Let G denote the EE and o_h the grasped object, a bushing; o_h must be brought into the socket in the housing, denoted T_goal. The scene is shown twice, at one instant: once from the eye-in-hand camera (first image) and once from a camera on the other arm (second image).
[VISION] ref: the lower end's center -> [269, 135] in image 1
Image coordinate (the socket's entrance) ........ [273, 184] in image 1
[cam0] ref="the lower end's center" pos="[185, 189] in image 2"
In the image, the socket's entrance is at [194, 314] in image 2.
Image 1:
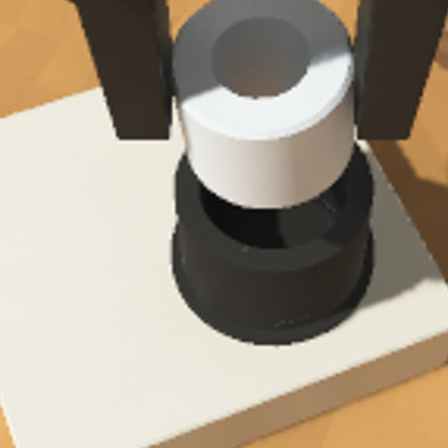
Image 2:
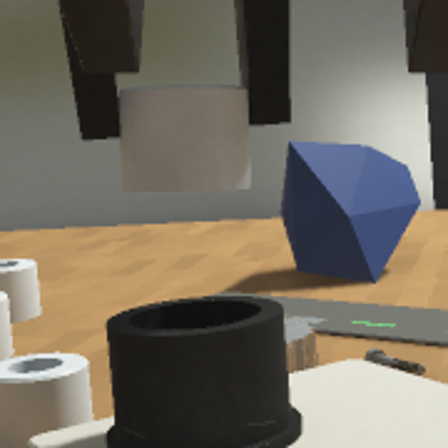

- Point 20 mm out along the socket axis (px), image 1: [274, 114]
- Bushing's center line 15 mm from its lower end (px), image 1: [263, 77]
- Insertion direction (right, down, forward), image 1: [0.00, 0.51, 0.86]
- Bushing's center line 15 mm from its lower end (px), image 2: [183, 112]
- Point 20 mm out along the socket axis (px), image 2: [186, 211]
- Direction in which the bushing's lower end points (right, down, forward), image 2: [0.02, 1.00, 0.02]
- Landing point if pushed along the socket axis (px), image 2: [195, 307]
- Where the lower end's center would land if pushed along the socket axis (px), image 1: [269, 217]
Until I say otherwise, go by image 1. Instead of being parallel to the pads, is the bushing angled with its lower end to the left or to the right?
Right
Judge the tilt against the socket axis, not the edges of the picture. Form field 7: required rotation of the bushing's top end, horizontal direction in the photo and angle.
Right, 4°
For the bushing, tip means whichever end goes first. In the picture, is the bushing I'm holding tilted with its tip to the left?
No
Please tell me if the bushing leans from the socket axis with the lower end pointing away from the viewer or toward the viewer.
Away
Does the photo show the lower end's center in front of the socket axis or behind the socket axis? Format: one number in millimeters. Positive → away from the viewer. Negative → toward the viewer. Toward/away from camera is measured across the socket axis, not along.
-6.5
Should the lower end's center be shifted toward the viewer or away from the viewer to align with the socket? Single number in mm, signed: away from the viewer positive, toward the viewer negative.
+6.5
